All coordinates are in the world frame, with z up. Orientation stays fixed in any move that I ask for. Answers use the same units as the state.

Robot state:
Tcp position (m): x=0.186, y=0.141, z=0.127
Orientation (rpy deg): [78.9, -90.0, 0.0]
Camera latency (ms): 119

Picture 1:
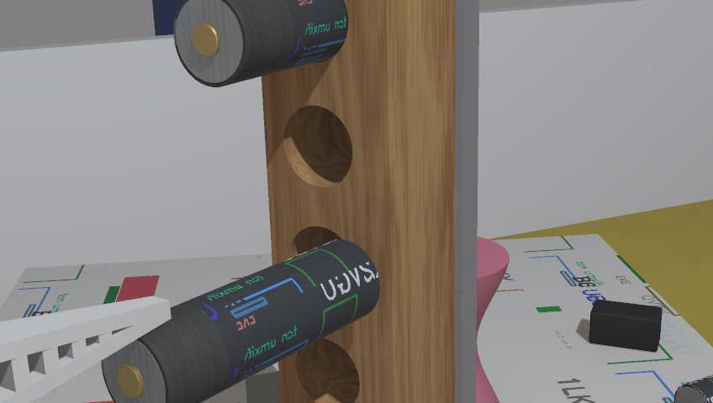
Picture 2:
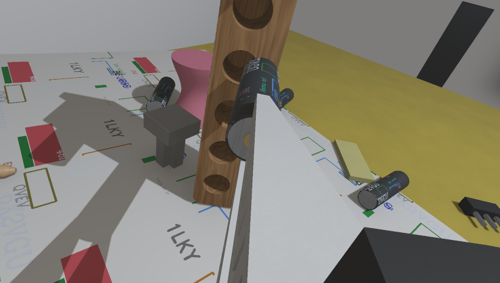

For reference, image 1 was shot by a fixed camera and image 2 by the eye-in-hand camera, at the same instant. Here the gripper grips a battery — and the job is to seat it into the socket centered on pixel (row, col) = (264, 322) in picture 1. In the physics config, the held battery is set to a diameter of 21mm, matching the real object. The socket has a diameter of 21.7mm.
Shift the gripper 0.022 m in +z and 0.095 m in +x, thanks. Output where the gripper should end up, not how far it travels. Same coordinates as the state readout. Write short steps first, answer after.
Now at x=0.186, y=0.141, z=0.127
Move by x=0.095, y=0.000, z=0.022
x: 0.186 + 0.095 = 0.281
y: 0.141 + 0.000 = 0.141
z: 0.127 + 0.022 = 0.149
Final answer: x=0.281, y=0.141, z=0.149
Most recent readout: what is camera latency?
119 ms
